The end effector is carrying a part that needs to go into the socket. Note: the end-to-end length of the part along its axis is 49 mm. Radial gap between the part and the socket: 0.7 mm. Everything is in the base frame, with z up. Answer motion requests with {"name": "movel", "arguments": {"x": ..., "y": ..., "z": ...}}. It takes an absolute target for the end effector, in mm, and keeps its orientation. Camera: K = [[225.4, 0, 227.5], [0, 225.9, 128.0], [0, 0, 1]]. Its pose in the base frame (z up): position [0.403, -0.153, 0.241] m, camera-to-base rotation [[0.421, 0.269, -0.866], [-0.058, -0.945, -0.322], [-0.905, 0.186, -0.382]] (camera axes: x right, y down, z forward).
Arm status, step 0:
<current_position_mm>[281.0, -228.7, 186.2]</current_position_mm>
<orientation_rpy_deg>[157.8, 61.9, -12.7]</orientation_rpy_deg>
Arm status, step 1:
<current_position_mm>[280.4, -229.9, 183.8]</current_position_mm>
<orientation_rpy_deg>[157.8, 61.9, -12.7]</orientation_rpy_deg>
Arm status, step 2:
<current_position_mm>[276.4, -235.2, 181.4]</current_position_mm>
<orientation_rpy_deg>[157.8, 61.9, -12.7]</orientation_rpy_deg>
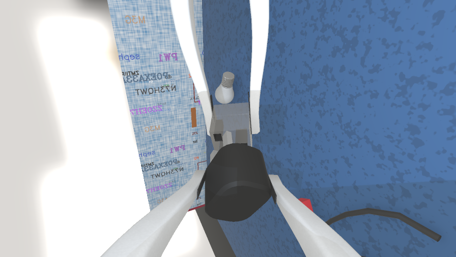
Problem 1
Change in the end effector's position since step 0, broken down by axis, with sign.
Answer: [-4.6, -6.5, -4.8]
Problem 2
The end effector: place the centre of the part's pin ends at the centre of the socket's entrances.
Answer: {"name": "movel", "arguments": {"x": 271.6, "y": -237.2, "z": 178.5}}
